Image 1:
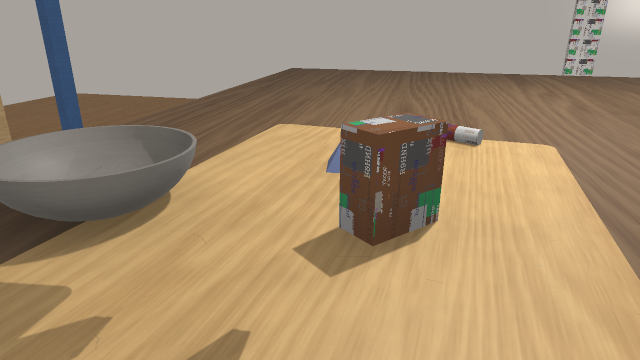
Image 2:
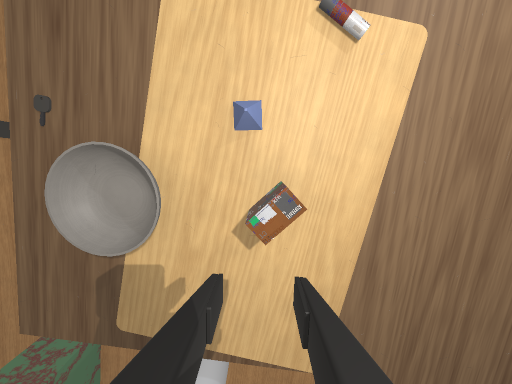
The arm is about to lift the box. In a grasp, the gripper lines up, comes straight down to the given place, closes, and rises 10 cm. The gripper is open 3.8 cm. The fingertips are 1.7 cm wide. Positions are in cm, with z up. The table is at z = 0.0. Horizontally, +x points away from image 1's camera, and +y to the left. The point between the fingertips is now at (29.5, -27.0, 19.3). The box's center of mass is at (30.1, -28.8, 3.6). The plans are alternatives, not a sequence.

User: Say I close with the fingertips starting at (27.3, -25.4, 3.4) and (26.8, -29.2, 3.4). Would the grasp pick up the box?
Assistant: No

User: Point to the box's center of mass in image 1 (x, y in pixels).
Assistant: (392, 175)

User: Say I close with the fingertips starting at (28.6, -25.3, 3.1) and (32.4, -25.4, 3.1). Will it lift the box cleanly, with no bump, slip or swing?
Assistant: No.
